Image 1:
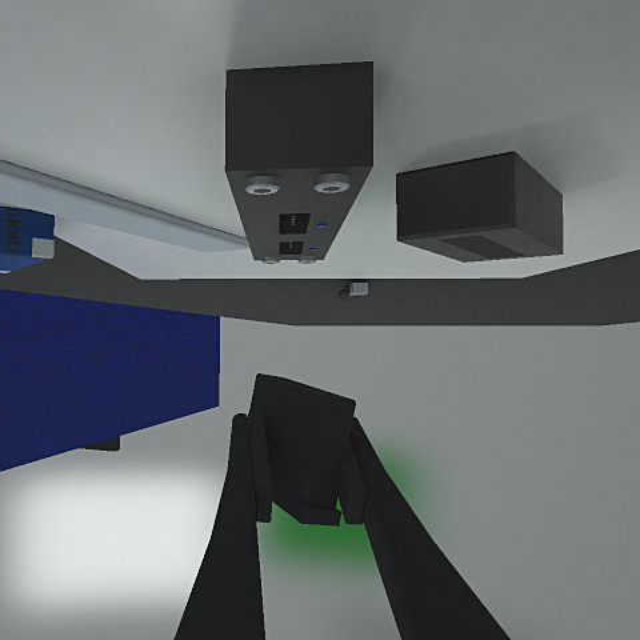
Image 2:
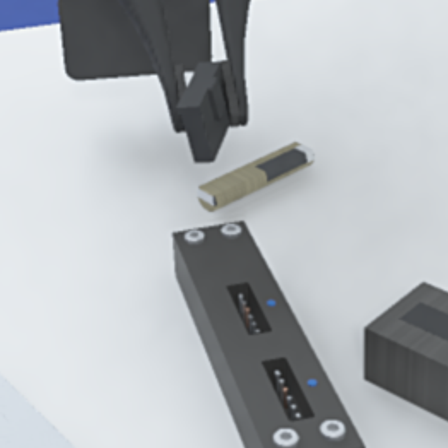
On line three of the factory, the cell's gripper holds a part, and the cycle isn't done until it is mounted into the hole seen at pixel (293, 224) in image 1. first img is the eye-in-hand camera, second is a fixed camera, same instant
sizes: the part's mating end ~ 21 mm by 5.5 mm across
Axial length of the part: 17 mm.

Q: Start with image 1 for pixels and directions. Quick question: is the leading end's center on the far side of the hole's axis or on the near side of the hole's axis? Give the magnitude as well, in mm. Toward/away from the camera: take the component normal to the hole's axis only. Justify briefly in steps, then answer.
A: Image 1: leading end at (301, 385), hole at (293, 224)
Image 2: leading end at (214, 141), hole at (248, 307)
Let g be the gap along the axis, d the offset away from image 1's camera, and s the offset to the right in image 1
s ≈ 1.5 mm
In image 1 it looks 24.2 mm out along the axis: 0.98 g + 0.2 d = 24.2
In image 2 it looks 42.8 mm out along the axis: 0.81 g - 0.57 d + 0.16 s = 42.8
Solving: g = 31.0 mm, d = -30.7 mm
Answer: near side, 30.7 mm

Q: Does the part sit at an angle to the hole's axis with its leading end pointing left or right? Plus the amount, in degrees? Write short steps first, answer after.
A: Leading end at (301, 385)
10 mm back along its center line: (289, 449)
If it were straight, that would be at (301, 451)
The difference has a component of 12.3 px left
At about 6.68 px/mm, that's 12.3 / 6.68 = 1.8 mm
Its tail end leans asin(1.8 / 10) = 10° that way, so its leading end points right
Answer: right, 10°

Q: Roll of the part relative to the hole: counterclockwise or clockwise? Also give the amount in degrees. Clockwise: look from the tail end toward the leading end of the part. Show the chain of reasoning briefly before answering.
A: Across its leading end, its midline runs from (286, 382) to (317, 387)
Matched to the hole, that would run from (283, 381) to (319, 389)
So it's rolled about 29° clockwise
Answer: clockwise, 29°

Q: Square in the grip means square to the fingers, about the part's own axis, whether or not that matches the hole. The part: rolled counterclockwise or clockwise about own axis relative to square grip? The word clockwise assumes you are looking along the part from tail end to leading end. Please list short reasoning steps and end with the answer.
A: Across its leading end, its midline runs from (286, 382) to (317, 387)
Square in the fingers, that would run from (284, 381) to (319, 388)
So it's rolled about 22° clockwise
Answer: clockwise

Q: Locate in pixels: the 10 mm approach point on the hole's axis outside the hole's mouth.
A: (293, 272)

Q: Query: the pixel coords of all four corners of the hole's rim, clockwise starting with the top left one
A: (278, 213), (310, 213), (305, 233), (279, 234)

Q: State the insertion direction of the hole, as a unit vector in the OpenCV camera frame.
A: [0.01, -1.00, 0.04]

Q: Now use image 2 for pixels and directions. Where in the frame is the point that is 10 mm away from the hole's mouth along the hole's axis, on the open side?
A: (247, 274)

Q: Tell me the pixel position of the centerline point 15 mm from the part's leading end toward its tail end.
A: (200, 91)

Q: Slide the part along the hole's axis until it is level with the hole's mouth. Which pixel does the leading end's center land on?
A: (219, 241)

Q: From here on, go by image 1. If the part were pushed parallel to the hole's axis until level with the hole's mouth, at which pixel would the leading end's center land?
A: (302, 184)

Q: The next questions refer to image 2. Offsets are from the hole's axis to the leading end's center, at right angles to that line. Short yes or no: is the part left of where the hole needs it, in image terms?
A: Yes

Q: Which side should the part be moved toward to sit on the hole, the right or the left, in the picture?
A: right

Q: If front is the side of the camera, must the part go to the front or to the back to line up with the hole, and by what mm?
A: To the front, 30.4 mm.

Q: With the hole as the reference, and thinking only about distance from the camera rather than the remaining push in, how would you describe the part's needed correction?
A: Closer to the camera
